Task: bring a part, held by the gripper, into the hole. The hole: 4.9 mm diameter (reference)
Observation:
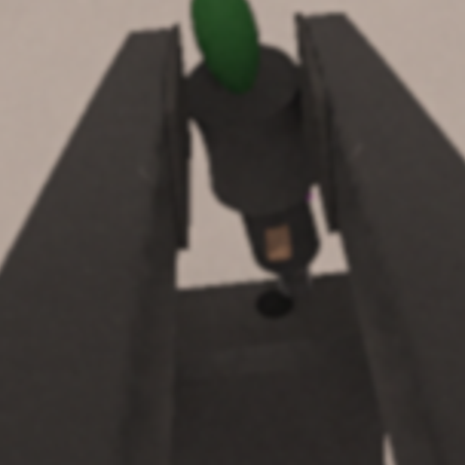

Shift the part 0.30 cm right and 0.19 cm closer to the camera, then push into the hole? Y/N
No. That move goes the wrong way. Tilt the part's rear end 7° right, pivoting on its tip. Shift the part 0.30 cm left and 0.19 cm closer to the camera. Then guide it straight in.
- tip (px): (297, 287)
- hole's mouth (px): (275, 303)
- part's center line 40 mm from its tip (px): (233, 57)
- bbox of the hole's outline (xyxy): [255, 288, 294, 319]
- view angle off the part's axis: 40°
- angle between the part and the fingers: 62°
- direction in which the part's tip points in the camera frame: [0.12, 0.71, 0.70]

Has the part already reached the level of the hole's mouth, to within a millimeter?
yes
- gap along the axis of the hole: 0.04 cm
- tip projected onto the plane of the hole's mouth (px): (298, 289)
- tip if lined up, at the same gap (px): (274, 301)
